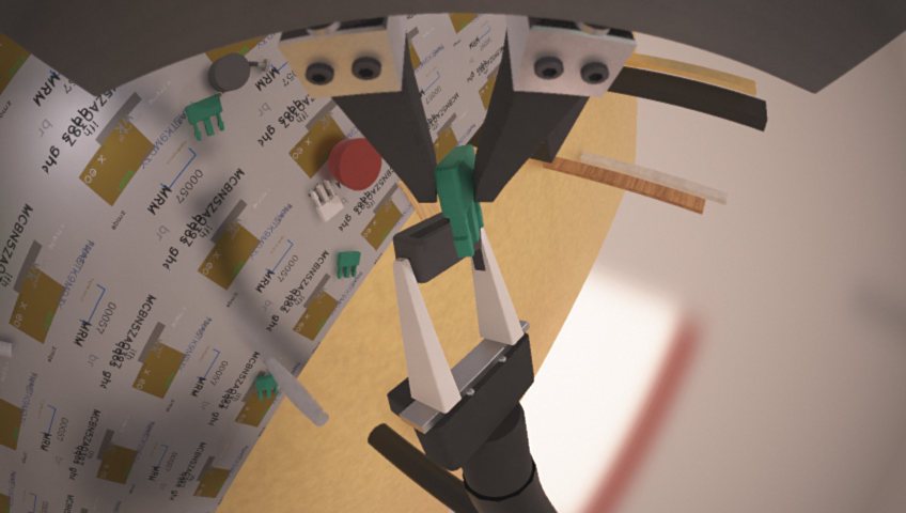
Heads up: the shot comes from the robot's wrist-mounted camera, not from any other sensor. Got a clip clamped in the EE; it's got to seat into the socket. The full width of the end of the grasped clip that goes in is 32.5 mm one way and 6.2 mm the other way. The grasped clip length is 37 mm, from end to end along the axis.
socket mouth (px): [436, 225]
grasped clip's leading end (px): [472, 240]
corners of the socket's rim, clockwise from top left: [408, 235], [451, 214], [461, 216], [418, 238]
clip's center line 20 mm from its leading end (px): [463, 196]
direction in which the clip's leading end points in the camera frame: [0.20, 0.86, 0.46]
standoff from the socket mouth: 3.6 mm
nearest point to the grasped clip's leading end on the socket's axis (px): [435, 218]
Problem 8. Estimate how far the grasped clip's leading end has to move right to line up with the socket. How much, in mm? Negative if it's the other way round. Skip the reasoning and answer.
-16.0
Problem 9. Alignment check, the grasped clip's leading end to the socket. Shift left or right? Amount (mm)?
16.0 mm left
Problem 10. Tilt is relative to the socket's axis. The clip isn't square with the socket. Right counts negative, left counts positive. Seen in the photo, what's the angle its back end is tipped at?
8°
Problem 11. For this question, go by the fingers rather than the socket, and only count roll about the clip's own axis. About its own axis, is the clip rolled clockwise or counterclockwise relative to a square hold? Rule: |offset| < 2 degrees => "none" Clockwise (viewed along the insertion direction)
clockwise
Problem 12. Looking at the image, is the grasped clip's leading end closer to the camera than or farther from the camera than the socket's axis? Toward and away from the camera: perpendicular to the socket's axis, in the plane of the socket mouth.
closer
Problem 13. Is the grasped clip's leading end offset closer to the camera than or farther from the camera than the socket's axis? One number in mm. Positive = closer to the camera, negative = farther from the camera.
28.2
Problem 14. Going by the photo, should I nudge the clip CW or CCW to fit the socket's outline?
Nudge it 26° CW.
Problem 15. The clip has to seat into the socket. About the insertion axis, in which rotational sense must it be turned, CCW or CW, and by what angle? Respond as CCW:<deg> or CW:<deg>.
CW:26
